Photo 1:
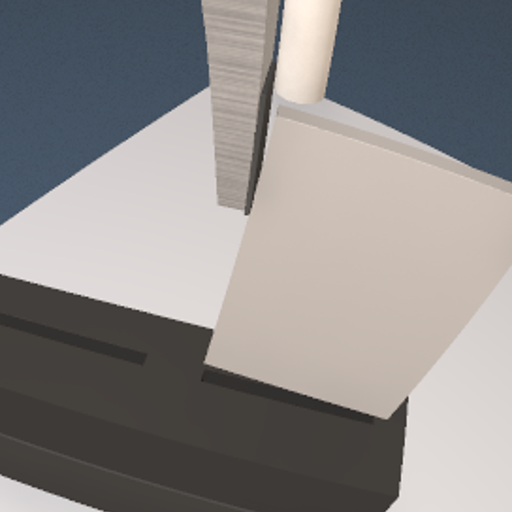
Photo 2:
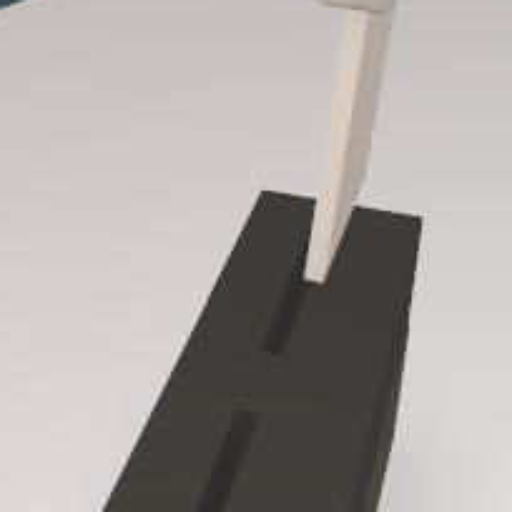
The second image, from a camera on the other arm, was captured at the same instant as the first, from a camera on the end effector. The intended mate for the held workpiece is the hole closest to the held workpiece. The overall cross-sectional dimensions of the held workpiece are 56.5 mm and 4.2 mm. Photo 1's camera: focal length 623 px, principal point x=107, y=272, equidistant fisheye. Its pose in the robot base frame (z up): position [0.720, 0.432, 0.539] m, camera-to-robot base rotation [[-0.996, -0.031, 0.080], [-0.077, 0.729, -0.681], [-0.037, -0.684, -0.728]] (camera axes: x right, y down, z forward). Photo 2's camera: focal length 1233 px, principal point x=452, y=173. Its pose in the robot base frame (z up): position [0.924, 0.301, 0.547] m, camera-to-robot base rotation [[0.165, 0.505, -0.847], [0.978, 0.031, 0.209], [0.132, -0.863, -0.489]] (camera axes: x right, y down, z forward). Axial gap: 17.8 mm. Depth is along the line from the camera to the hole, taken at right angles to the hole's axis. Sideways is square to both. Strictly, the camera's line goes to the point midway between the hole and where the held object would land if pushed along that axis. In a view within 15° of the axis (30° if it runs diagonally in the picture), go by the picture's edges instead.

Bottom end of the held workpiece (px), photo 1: x=298, y=386
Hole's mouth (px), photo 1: x=289, y=396
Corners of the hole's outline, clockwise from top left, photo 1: x=205, y=368, x=374, y=411, x=373, y=424, x=201, y=380
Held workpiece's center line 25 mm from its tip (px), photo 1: x=326, y=339
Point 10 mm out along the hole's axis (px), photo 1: x=295, y=379
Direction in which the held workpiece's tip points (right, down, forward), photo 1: [-0.04, 0.63, 0.78]
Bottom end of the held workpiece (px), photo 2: x=337, y=224
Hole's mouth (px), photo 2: x=298, y=282
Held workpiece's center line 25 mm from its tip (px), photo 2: x=353, y=128
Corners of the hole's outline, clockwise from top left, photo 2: x=313, y=220, x=331, y=223, x=281, y=355, x=260, y=351
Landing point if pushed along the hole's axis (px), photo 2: x=330, y=286
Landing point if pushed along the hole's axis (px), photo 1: x=286, y=417

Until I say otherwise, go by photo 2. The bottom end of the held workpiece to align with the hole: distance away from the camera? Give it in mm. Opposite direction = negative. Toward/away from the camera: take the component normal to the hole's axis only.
0.6

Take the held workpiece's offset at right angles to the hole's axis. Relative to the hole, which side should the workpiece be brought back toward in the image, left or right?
Left

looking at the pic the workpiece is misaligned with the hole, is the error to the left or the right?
to the right

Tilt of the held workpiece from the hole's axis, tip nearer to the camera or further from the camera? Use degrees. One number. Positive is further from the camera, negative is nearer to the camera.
-4.9

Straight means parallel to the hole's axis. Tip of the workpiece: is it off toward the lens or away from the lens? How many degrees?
Toward the lens, 4.9°

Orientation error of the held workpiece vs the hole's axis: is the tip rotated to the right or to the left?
Left

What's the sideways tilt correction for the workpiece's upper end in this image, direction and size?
Left, 3.4°
